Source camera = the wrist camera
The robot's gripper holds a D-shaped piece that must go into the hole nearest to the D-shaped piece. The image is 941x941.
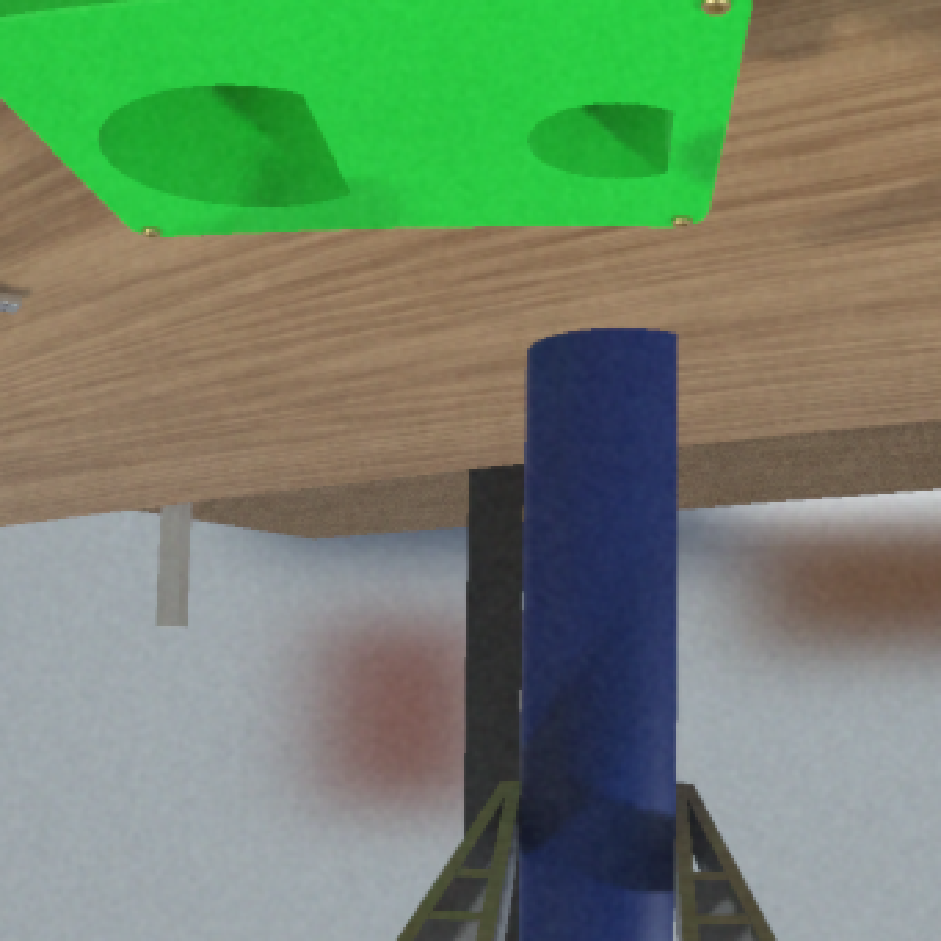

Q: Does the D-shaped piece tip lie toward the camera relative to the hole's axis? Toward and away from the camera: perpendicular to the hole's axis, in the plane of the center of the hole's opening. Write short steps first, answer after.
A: Leading end at [620, 354], hole at [617, 143]
Gap along the axis ≈ 42.8 mm
Pushed straight in, it lands at [620, 118]
Its miss has a component of 24.4 px toward the camera
Scale that way ≈ 2.44 px/mm
Offset = 24.4 / 2.44 = 10.0 mm
Answer: Yes
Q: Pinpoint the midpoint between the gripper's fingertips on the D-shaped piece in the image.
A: [596, 802]
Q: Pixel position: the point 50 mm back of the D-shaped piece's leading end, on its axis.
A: [618, 664]
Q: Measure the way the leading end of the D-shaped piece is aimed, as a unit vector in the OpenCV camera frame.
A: [0.01, -0.99, 0.12]
